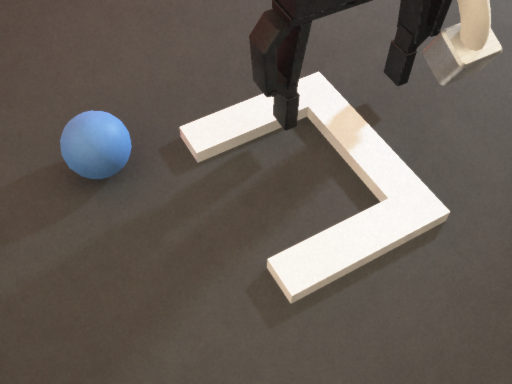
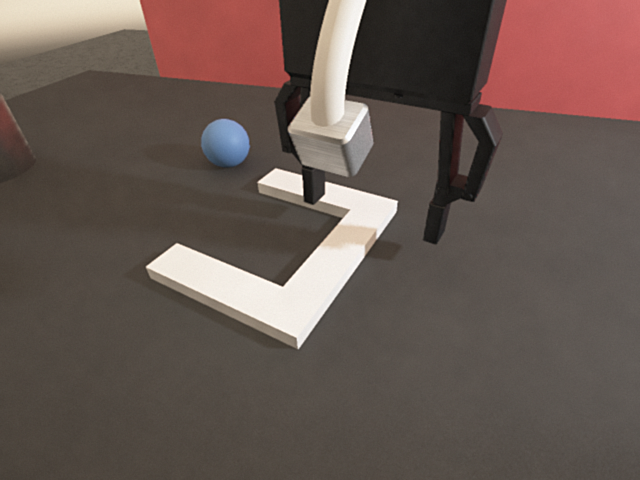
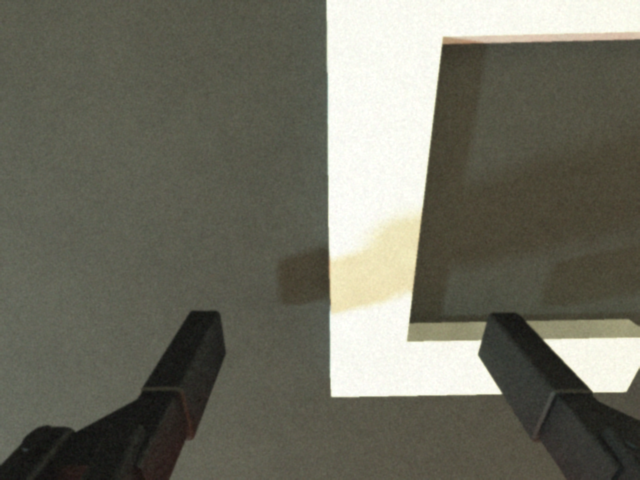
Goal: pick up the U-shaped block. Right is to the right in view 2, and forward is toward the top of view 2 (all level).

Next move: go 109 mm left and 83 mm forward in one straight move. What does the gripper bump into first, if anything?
The ball
